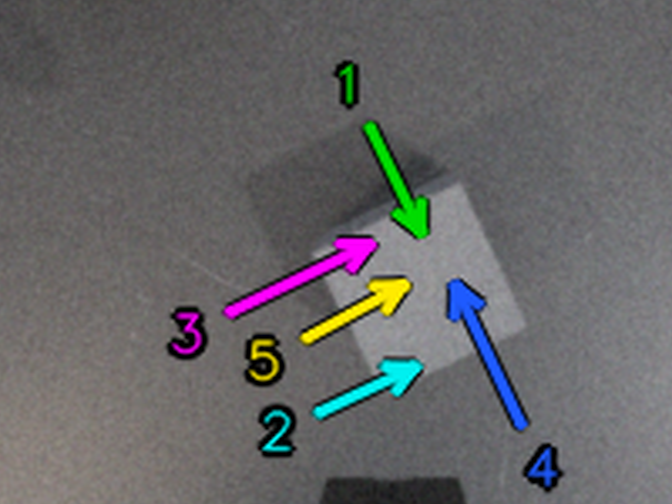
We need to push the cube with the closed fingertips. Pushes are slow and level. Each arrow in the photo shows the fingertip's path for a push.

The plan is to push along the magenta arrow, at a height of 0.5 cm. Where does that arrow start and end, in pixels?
From (230, 312) to (369, 244)

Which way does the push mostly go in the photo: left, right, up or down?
right

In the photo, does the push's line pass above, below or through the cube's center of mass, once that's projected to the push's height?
Above it

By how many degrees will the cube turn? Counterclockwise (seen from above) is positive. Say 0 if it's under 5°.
-31
